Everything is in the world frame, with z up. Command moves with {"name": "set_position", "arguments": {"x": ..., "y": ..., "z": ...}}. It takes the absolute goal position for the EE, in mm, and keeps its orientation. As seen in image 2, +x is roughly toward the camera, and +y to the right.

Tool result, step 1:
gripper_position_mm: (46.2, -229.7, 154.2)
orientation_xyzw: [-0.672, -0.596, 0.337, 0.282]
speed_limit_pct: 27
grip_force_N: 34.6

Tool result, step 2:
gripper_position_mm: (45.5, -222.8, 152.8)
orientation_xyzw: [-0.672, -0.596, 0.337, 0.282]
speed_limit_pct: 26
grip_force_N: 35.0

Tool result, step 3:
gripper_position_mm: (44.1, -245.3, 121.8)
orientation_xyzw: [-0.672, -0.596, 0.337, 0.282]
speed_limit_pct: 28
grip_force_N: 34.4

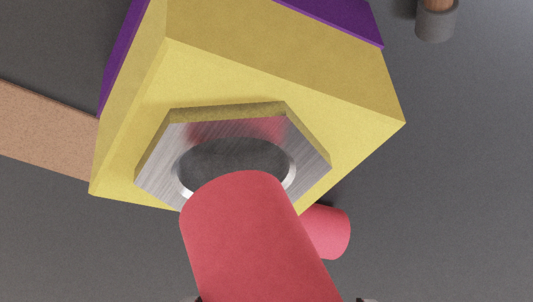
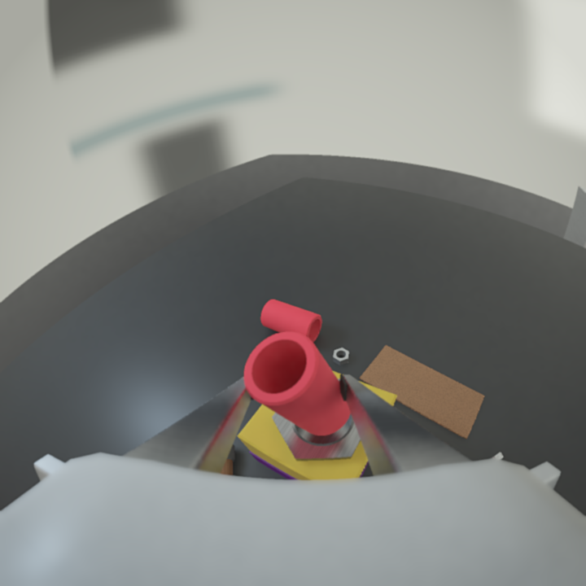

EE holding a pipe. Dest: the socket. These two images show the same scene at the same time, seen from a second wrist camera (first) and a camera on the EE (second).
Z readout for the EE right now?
121.8 mm
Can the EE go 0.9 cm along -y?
{"name": "set_position", "arguments": {"x": 44.1, "y": -254.3, "z": 121.8}}
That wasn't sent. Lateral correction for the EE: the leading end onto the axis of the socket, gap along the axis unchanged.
{"name": "set_position", "arguments": {"x": 43.6, "y": -246.2, "z": 121.8}}
